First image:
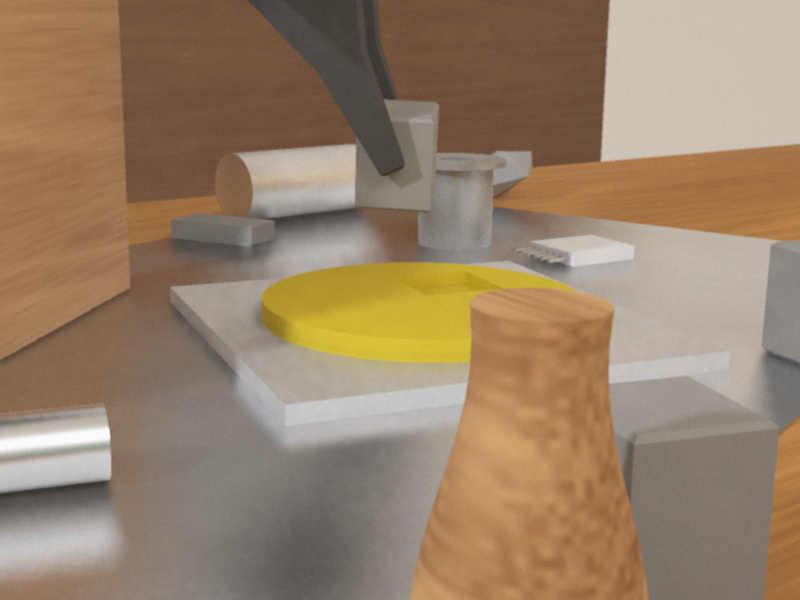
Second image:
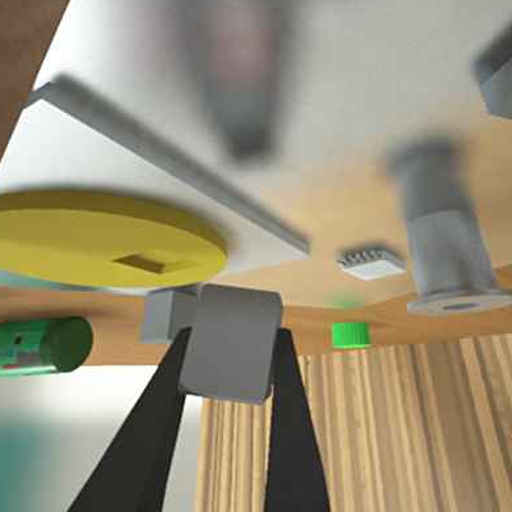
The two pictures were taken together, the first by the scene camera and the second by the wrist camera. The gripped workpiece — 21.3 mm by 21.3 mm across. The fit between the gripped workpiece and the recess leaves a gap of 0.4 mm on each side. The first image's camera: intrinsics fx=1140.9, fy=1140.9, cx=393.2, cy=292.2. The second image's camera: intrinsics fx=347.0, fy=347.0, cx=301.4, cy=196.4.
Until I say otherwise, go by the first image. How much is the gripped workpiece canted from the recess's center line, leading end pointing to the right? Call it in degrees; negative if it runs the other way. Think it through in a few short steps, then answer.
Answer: Leading end at (395, 199)
20 mm back along its center line: (398, 132)
If it were straight, that would be at (396, 130)
The difference has a component of 1.7 px to the right
At about 3.51 px/mm, that's 1.7 / 3.51 = 0.5 mm
Its rear end leans asin(0.5 / 20) = 1° that way, so its leading end points to the left
=> -1
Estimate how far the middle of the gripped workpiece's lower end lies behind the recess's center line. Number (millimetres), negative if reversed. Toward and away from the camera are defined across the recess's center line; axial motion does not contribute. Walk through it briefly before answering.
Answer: The first image: leading end at (395, 199), recess at (447, 282)
The second image: leading end at (247, 294), recess at (158, 262)
Let g be the gap along the axis, d the offset away from the first image's camera, and s the offset to the right in the first image
s ≈ -14.6 mm
In the first image it looks 23.9 mm out along the axis: 0.97 g + 0.22 d + 0.01 s = 23.9
In the second image it looks 25.9 mm across the axis (right is positive): 0.9 d + 0.44 s = 25.9
Solving: g = 16.6 mm, d = 35.9 mm
=> 35.9
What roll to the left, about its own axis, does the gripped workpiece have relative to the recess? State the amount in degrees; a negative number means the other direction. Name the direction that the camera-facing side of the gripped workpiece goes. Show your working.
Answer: Across its leading end, its midline runs from (362, 197) to (429, 201)
Matched to the recess, that would run from (364, 202) to (426, 196)
So it's rolled about 28° to the left
=> 28
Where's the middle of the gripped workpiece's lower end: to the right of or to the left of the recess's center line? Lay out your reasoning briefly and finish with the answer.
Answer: Leading end at (395, 199), recess at (447, 282)
Gap along the axis ≈ 16.4 mm
Pushed straight in, it lands at (395, 254)
Its miss has a component of 52.4 px to the left
Scale that way ≈ 3.6 px/mm
Offset = 52.4 / 3.6 = 14.6 mm
=> left
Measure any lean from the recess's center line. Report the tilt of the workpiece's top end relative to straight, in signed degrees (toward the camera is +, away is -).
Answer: +10°
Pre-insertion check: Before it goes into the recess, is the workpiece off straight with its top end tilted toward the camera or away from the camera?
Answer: Its top end is tilted 10° toward the camera.
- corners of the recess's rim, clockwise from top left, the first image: (392, 277), (466, 271), (504, 288), (426, 295)
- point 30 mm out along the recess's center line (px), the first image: (449, 168)
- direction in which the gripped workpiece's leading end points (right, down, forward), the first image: [-0.03, 0.92, 0.40]
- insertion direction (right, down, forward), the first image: [-0.01, 0.97, 0.23]
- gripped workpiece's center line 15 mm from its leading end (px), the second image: (237, 348)
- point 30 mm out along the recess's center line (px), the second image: (144, 353)
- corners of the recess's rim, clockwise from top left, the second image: (110, 260), (155, 248), (202, 264), (160, 274)
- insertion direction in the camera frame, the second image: [-0.05, -0.88, 0.47]
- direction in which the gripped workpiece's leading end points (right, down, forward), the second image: [0.12, -0.89, 0.43]
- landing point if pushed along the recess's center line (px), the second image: (248, 242)
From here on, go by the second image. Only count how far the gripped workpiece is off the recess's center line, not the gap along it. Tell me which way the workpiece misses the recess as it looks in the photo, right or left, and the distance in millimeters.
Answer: Right, 28.9 millimeters
